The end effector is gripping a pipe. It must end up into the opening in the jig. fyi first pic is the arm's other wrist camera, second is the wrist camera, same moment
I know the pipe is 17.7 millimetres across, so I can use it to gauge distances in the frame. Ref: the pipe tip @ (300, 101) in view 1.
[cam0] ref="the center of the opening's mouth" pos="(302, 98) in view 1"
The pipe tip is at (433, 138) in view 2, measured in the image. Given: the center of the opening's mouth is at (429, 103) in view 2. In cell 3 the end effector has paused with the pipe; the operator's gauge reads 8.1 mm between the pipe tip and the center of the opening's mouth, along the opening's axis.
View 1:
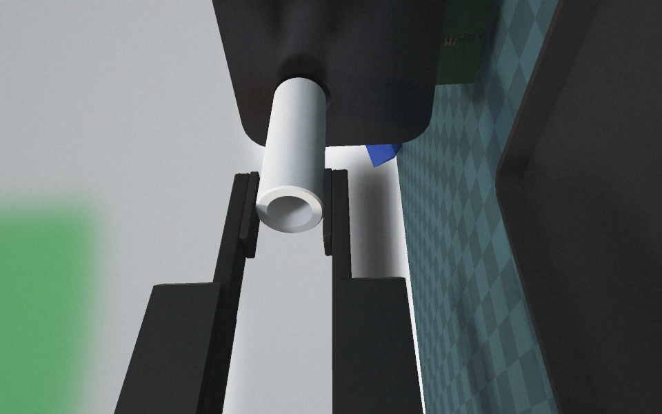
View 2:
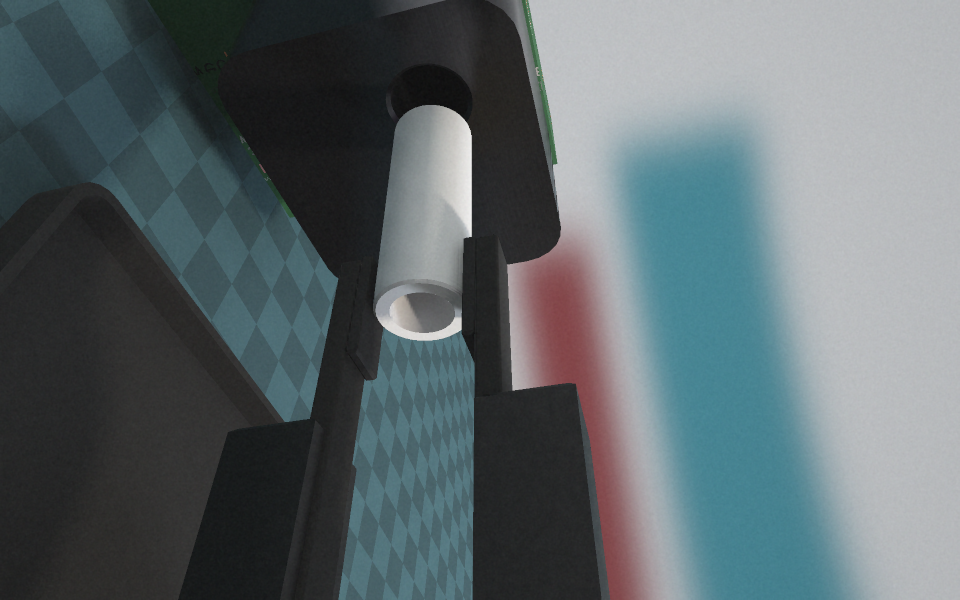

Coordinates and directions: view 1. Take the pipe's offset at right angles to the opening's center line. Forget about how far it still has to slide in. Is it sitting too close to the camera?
Yes
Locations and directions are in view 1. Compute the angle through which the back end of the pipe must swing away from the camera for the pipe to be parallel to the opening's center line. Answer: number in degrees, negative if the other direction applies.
0.0
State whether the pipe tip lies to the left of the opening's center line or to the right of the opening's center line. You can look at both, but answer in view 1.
left
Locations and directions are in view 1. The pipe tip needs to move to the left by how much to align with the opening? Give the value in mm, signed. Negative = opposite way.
-0.7
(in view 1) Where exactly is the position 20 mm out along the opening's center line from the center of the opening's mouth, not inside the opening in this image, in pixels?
(299, 132)
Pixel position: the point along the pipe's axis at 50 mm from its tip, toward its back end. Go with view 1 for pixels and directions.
(290, 207)
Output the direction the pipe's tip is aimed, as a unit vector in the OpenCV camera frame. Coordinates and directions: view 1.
[0.00, -0.71, 0.70]
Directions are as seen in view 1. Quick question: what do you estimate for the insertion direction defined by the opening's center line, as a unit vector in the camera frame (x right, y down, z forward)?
[0.00, -0.71, 0.70]
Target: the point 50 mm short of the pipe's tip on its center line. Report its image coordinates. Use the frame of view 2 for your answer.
(422, 307)
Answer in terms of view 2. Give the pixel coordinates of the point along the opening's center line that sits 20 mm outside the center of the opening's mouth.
(425, 156)
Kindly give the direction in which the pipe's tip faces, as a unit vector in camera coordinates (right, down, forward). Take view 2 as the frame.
[-0.01, -0.77, 0.64]
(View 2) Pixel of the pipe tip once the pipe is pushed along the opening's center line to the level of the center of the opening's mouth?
(434, 117)
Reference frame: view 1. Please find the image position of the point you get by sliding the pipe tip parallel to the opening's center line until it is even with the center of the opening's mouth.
(301, 88)
